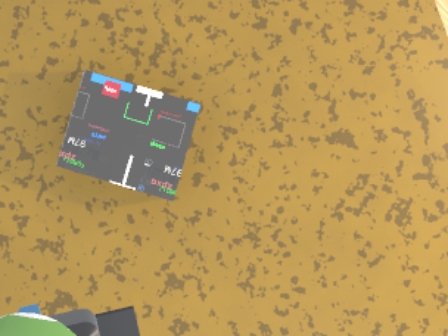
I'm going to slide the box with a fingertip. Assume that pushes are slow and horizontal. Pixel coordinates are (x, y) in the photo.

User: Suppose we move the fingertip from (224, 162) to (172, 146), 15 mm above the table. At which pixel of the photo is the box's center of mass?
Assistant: (127, 134)

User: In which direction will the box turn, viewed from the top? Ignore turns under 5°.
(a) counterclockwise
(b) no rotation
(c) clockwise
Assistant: b
